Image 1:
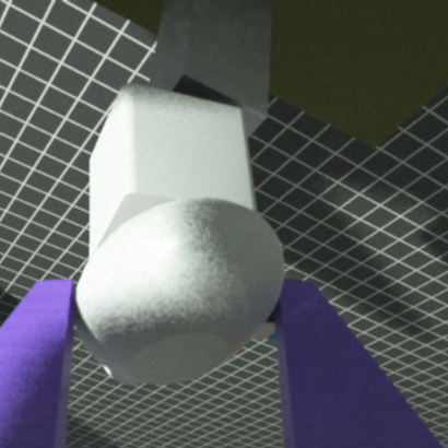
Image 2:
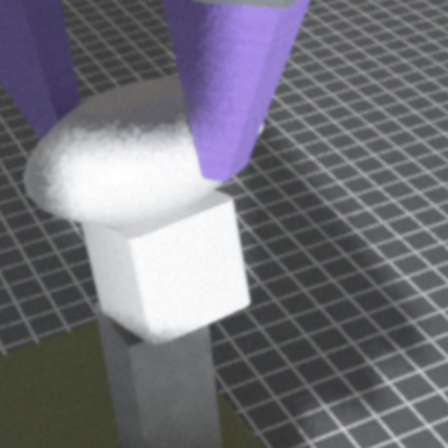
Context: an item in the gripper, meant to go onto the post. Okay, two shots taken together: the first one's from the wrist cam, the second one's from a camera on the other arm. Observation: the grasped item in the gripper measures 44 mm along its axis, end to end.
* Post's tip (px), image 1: (201, 126)
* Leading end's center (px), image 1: (164, 136)
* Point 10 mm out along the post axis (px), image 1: (197, 167)
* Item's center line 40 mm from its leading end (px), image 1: (176, 339)
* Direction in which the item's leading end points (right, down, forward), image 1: [-0.05, -0.89, 0.46]
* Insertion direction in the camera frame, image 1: [0.10, -0.84, 0.53]
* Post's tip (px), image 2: (150, 310)
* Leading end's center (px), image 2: (175, 306)
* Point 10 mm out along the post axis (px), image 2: (144, 270)
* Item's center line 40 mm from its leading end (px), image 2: (136, 114)
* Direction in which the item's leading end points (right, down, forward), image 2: [0.14, 0.88, 0.46]
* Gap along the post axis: 3 mm
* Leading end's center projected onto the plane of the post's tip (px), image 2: (176, 319)
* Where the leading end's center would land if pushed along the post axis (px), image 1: (166, 124)
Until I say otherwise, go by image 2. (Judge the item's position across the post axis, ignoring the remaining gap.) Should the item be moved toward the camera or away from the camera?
away from the camera
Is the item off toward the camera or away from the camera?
toward the camera
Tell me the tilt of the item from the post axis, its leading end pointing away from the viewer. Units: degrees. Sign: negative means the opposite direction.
-9.4
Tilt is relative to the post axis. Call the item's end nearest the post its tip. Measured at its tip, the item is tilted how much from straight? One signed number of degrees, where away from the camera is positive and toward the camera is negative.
-9.4°
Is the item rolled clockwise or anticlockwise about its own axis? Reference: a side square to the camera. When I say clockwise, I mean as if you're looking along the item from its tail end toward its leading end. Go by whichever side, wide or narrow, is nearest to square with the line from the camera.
Anticlockwise
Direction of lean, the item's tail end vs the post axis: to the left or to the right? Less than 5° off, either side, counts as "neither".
neither
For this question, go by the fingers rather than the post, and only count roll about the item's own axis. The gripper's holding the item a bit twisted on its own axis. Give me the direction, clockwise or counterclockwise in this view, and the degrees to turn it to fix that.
Counterclockwise, 21.3°
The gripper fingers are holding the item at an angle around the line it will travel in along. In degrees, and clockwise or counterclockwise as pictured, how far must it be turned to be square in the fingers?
21.3 degrees, counterclockwise
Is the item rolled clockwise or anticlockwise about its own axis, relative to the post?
Anticlockwise
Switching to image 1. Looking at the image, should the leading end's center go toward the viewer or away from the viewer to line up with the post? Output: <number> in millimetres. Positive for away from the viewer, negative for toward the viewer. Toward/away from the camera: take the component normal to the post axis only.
-1
